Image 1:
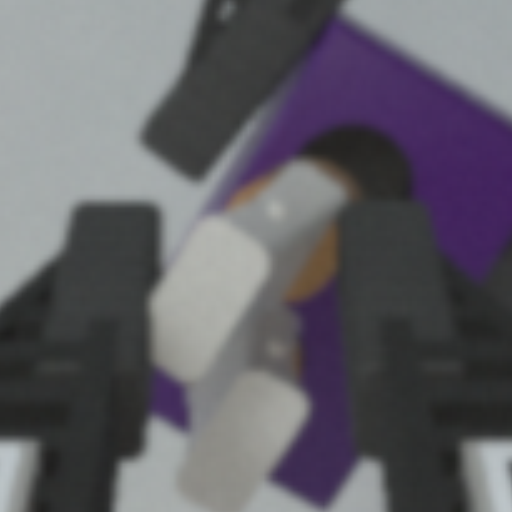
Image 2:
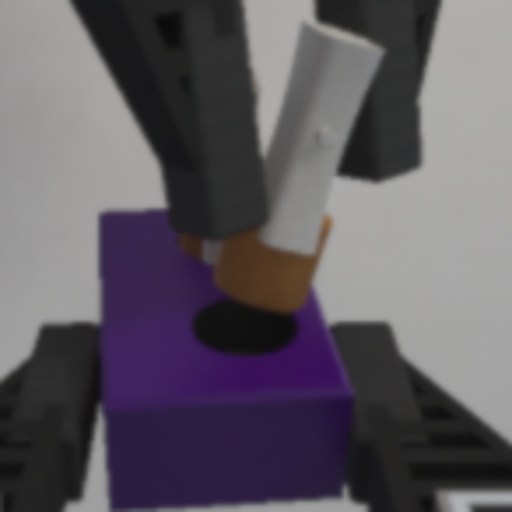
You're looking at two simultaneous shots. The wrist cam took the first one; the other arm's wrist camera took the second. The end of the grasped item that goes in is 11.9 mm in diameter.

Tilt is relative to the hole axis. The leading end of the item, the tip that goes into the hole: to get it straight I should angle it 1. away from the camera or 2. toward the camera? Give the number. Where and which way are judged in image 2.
1
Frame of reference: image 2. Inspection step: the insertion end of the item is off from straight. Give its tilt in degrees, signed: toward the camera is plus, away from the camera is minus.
12°
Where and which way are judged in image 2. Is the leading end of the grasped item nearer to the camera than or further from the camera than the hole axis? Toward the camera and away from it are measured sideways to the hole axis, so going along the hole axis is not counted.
further
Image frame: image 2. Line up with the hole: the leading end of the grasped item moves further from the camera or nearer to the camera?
nearer
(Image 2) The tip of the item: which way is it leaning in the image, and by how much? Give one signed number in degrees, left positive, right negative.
15°
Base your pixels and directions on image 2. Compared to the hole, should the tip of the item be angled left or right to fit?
Right.
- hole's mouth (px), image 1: [351, 185]
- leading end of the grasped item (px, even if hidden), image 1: [311, 215]
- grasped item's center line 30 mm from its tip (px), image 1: [205, 295]
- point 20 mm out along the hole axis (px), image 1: [366, 236]
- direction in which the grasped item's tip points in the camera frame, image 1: [0.34, -0.21, 0.92]
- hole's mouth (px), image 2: [245, 325]
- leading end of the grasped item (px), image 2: [258, 291]
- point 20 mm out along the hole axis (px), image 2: [249, 171]
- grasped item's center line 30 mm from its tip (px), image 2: [337, 46]
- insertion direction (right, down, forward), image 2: [0.00, 0.83, 0.56]
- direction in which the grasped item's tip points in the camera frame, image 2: [-0.27, 0.89, 0.37]
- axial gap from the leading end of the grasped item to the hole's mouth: 2.0 mm
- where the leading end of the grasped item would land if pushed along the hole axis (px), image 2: [257, 305]
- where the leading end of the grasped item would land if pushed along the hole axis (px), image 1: [311, 210]
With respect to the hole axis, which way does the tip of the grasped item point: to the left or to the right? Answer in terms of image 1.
right
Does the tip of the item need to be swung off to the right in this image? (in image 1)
No.
